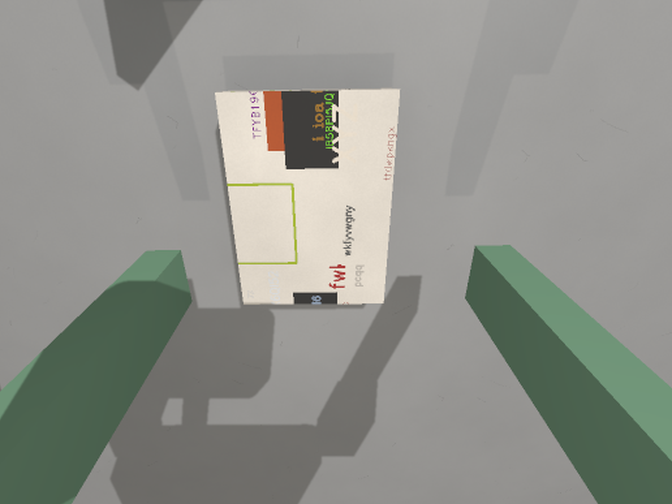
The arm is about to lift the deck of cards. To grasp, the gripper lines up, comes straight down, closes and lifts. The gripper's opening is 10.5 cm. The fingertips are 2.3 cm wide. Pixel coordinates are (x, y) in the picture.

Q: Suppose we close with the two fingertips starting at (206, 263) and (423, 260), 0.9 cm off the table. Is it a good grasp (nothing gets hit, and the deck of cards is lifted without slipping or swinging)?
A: Yes
